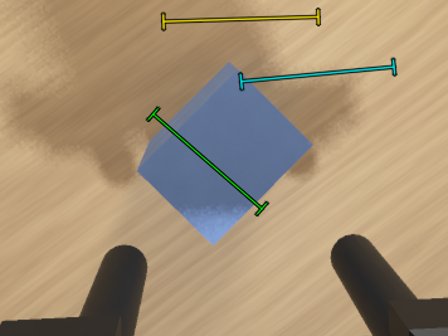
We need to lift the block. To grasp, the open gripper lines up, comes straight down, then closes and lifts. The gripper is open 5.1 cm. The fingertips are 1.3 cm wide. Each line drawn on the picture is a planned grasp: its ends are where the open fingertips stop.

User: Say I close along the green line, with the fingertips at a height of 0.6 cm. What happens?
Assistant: It's held firmly, and lifts cleanly.
